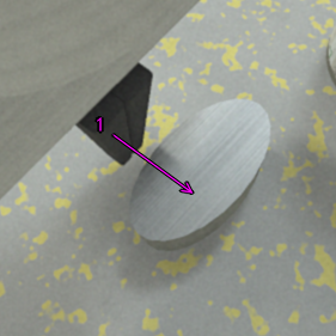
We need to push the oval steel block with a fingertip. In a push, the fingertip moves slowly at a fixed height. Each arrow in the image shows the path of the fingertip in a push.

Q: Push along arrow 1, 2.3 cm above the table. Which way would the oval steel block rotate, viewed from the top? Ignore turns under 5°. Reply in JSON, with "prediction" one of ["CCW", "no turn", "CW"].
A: {"prediction": "CCW"}

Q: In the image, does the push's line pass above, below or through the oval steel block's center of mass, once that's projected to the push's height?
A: Below it

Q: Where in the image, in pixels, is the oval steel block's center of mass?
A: [203, 175]

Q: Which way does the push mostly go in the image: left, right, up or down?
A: right

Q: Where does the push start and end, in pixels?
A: From [113, 135] to [191, 192]
